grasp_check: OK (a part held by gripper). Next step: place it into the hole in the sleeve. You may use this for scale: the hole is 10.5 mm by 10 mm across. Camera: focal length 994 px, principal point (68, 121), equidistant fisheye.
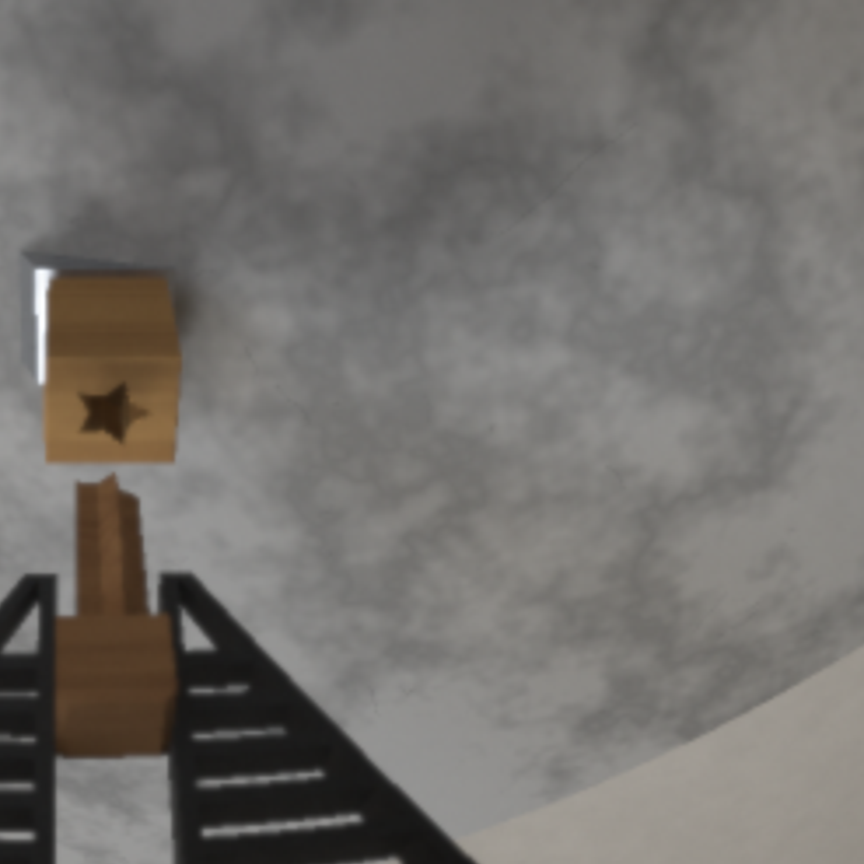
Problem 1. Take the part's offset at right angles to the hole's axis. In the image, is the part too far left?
Yes
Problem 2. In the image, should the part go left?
No
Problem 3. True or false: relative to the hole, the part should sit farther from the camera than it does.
False
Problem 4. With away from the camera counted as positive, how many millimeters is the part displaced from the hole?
2.4 mm
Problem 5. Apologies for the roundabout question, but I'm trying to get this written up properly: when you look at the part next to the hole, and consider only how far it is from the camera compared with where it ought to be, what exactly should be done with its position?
Move it closer to the camera
